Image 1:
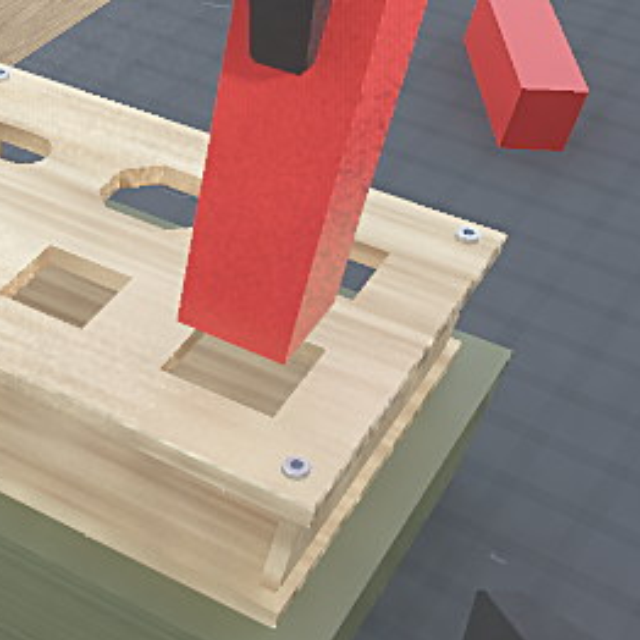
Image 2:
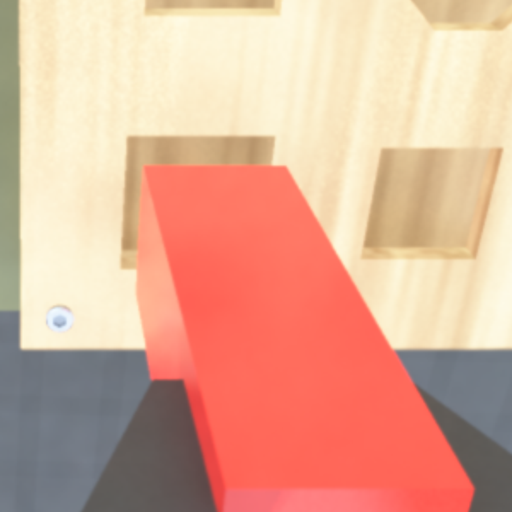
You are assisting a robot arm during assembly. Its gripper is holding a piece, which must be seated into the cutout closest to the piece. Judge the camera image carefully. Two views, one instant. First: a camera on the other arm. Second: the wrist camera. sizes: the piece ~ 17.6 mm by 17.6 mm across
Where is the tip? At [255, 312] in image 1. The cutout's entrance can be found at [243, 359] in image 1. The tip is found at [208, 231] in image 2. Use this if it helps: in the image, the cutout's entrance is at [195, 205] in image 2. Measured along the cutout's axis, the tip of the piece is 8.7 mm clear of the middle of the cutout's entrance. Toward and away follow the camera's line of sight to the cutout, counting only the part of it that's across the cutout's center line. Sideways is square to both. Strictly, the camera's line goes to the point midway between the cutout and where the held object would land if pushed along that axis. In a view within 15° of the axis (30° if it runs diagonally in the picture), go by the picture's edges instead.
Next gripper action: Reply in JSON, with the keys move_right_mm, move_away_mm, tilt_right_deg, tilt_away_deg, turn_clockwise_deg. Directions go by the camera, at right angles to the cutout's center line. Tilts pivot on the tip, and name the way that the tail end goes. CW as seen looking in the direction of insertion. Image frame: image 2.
{"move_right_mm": -0.5, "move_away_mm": -0.1, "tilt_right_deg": 0, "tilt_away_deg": 0, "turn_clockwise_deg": 0}

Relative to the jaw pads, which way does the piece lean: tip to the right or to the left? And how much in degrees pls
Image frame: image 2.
0°

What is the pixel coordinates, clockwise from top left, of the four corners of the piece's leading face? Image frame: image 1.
[230, 263], [334, 303], [284, 365], [176, 321]

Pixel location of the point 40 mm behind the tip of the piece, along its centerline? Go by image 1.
[320, 49]

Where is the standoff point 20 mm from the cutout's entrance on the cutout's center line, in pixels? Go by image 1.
[270, 249]

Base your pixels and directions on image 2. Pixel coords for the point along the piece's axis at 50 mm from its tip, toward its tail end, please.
[291, 468]

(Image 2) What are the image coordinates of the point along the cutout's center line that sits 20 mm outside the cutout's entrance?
[217, 271]

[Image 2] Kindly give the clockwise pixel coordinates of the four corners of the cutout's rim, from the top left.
[126, 135], [275, 135], [258, 269], [119, 269]

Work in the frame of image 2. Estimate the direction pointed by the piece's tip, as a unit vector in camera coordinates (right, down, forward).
[0.00, -0.54, 0.84]

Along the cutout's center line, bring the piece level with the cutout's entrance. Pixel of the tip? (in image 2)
[198, 204]

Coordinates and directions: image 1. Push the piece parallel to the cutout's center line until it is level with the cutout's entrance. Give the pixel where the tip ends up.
[244, 357]
